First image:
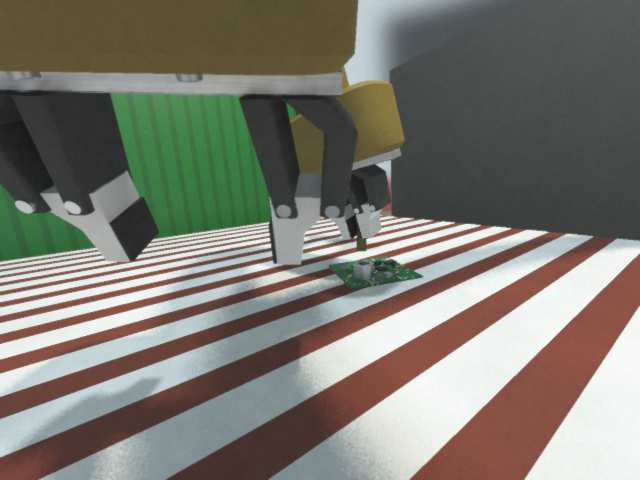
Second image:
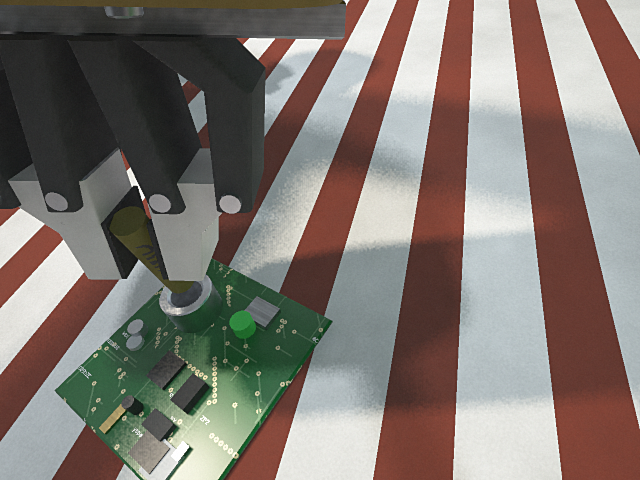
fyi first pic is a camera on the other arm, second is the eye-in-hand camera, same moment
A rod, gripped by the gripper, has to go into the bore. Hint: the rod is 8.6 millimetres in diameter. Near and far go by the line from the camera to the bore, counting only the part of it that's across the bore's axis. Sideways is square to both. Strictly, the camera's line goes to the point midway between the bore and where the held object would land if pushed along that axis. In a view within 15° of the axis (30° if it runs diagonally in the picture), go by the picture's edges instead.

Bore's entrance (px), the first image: x=363, y=262
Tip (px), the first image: x=361, y=251
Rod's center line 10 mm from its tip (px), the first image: x=361, y=240
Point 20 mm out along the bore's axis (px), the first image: x=362, y=240
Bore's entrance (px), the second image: x=185, y=291
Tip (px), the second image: x=180, y=280
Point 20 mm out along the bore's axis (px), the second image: x=158, y=254
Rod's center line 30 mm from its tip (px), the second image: x=133, y=228
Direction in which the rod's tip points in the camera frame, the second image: [0.08, 0.52, 0.85]
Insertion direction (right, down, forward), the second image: [0.14, 0.66, 0.73]
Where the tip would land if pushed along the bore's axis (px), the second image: x=192, y=297
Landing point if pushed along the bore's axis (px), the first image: x=361, y=261
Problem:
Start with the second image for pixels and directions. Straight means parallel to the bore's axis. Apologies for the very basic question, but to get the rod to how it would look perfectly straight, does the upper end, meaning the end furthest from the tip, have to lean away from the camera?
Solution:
Yes
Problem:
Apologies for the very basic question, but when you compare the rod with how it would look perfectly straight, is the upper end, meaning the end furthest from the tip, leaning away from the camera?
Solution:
No
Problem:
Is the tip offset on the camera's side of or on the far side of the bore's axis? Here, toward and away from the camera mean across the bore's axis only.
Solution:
Camera's side
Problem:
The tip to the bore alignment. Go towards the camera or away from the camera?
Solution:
Away
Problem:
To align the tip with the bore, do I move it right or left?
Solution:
Left
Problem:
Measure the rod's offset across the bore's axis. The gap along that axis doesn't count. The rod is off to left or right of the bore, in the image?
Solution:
Right
